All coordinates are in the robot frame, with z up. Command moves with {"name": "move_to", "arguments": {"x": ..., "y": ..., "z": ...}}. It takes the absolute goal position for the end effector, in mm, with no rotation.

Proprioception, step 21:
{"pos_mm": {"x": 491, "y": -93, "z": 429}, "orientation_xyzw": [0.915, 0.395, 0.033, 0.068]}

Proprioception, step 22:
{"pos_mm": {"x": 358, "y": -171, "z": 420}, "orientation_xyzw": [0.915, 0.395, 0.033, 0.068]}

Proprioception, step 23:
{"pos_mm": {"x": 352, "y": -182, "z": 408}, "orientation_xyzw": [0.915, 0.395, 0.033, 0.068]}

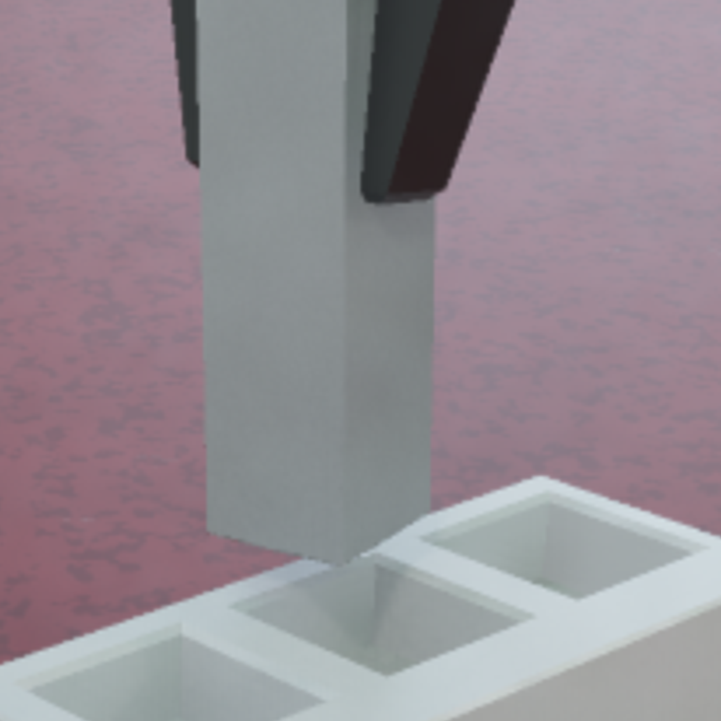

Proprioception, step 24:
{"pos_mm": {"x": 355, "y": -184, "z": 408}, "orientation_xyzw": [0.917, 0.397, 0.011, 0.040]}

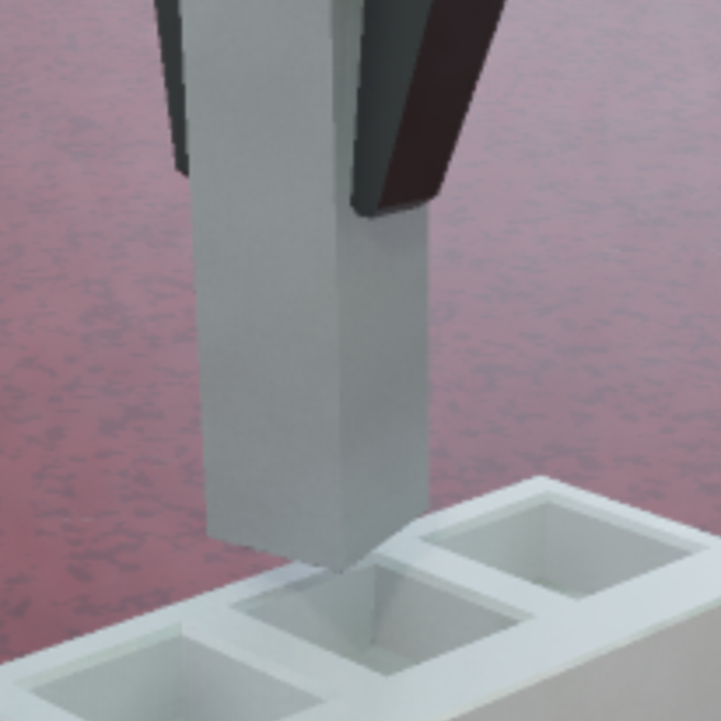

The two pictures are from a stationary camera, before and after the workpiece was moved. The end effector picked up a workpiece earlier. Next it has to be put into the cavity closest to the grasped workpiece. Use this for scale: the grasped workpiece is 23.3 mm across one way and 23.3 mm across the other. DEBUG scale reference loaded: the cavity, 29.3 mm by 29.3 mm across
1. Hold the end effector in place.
{"name": "move_to", "arguments": {"x": 355, "y": -184, "z": 408}}
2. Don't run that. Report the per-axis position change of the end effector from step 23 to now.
{"x": 3, "y": -2, "z": 0}
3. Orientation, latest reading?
[0.917, 0.397, 0.011, 0.040]
